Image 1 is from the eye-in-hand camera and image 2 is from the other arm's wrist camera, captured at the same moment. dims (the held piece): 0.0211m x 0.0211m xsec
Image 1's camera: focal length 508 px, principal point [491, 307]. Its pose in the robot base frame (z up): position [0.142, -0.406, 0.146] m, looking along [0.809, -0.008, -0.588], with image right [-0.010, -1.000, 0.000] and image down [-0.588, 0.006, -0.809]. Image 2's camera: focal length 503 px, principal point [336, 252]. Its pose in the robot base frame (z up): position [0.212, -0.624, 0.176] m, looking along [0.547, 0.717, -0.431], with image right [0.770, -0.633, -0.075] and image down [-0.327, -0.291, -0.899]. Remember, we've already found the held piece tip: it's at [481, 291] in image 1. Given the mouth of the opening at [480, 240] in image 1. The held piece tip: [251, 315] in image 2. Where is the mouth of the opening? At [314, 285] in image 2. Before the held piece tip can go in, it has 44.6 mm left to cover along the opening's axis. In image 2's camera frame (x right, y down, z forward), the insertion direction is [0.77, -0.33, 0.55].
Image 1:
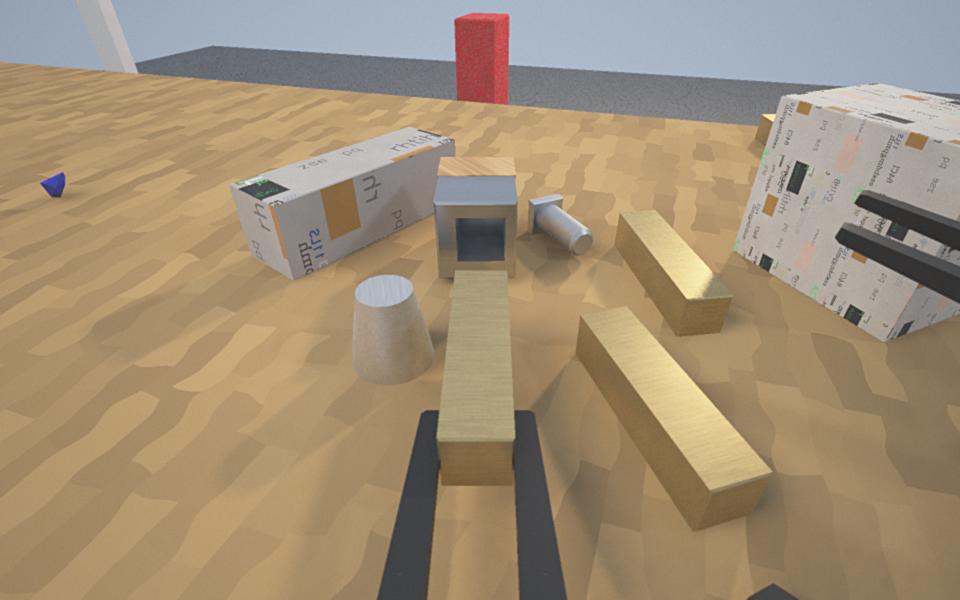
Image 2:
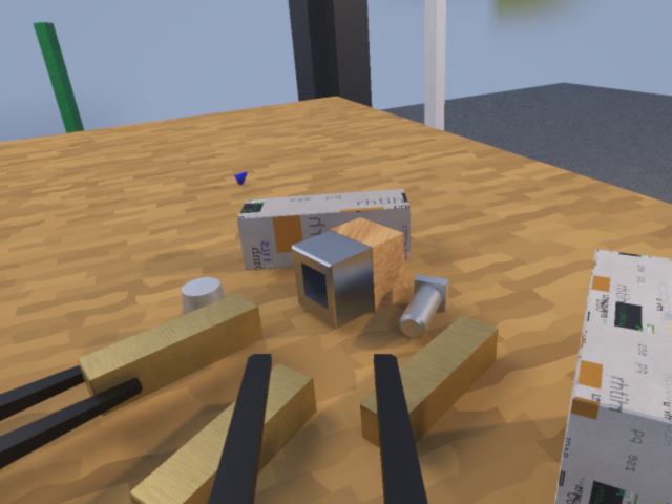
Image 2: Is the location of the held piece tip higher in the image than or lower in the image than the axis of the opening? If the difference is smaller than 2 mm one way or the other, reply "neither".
neither
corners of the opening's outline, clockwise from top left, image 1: [455, 217], [505, 217], [504, 261], [457, 261]
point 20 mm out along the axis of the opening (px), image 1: [480, 261]
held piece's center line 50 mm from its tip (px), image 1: [479, 373]
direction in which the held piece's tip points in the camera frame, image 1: [0.00, -0.59, 0.81]
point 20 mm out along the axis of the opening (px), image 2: [287, 298]
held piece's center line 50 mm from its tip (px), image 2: [165, 353]
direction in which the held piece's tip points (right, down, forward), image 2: [0.78, -0.32, 0.54]
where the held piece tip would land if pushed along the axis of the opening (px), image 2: [315, 285]
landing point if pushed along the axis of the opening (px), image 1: [482, 239]
